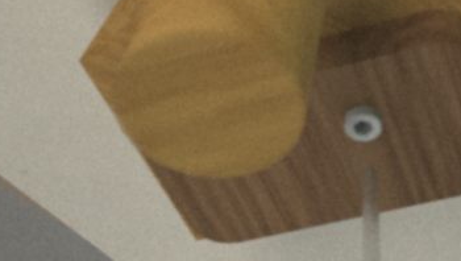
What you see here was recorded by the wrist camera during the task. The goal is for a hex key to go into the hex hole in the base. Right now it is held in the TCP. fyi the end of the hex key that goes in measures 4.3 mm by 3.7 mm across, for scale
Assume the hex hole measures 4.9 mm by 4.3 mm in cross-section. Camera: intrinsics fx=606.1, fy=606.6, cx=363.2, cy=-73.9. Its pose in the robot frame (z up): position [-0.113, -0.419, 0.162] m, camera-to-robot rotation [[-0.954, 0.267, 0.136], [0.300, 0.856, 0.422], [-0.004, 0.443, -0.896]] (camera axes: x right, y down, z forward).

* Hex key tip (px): [370, 172]
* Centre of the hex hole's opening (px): [363, 128]
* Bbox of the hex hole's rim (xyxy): [353, 121, 372, 135]
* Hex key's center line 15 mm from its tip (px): [371, 227]
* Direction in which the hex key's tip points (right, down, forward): [0.00, -0.44, 0.90]
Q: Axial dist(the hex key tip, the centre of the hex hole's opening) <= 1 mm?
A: No
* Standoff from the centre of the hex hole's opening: 7.9 mm
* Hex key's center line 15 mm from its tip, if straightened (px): [370, 227]
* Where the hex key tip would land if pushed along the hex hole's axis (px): [370, 147]
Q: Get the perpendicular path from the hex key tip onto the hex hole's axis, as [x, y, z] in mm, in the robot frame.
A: [-0.2, -6.5, 0.0]
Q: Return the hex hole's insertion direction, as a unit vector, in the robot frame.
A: [0.00, 0.00, -1.00]
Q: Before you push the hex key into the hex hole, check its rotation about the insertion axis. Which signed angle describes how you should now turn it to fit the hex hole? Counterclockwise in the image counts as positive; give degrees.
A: +17°
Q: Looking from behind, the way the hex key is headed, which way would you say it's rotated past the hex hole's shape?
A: Clockwise.
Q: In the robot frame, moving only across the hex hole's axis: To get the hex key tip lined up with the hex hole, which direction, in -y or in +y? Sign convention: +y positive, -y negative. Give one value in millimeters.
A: -6.5
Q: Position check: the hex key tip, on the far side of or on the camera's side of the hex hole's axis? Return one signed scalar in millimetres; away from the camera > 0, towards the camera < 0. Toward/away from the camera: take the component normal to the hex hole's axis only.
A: +6.3
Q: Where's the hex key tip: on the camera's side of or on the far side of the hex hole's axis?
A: Far side
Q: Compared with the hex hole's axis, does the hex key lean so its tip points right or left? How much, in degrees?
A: 0°
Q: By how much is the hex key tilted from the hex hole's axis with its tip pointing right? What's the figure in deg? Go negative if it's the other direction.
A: 0
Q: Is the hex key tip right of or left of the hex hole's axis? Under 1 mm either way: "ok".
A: Right
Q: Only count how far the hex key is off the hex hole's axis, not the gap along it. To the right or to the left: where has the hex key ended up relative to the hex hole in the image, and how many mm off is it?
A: To the right, 1.8 mm
